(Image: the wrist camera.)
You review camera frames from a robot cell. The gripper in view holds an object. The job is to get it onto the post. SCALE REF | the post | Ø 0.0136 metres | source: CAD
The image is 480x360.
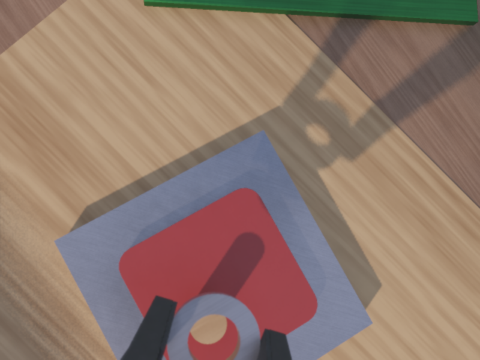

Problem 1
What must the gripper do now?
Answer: It's lined up and straight, so slide it straight on.
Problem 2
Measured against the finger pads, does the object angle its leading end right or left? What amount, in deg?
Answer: 0°
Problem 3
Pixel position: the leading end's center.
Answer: [212, 337]
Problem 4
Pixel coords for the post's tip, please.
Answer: [208, 324]
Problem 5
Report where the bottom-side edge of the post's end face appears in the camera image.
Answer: [207, 344]
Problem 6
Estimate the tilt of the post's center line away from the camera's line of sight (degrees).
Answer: 10°
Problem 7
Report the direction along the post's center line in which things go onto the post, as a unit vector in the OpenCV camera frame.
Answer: [-0.13, 0.13, 0.98]
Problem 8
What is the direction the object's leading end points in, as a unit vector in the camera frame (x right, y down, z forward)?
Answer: [-0.13, 0.13, 0.98]
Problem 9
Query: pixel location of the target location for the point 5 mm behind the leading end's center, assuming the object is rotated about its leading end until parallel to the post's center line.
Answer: [213, 340]
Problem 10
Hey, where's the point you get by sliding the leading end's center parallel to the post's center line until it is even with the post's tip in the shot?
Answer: [208, 324]
